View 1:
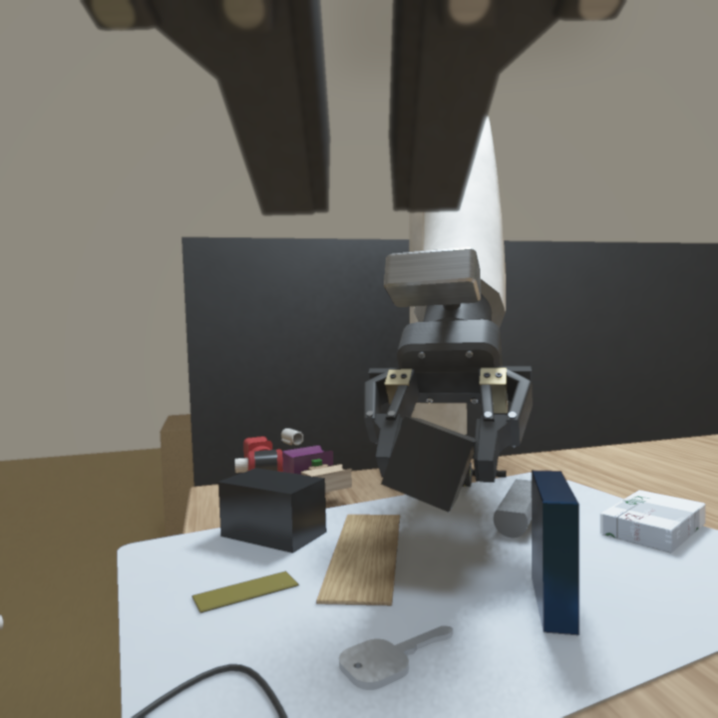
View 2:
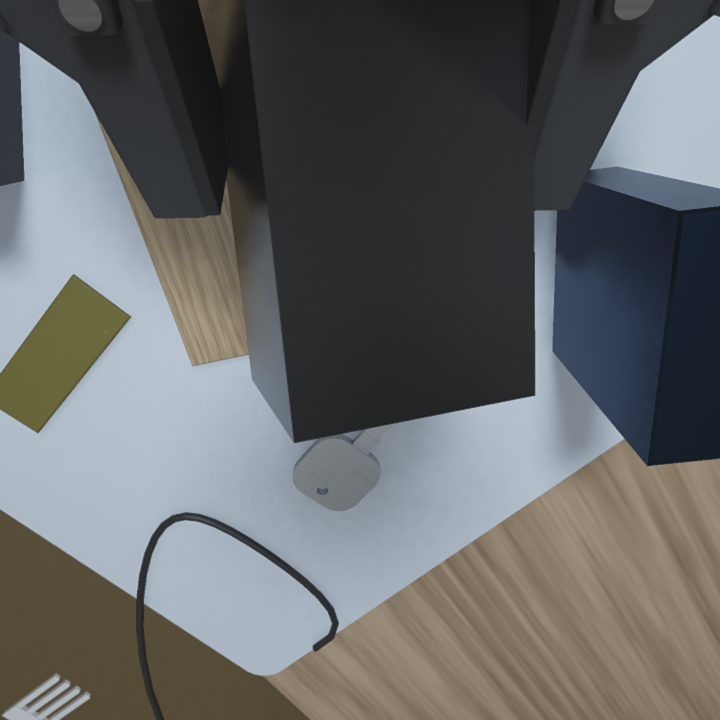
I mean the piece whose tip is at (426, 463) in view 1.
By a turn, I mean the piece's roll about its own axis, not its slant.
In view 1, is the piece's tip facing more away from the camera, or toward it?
toward
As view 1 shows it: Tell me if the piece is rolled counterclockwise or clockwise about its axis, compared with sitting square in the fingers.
clockwise
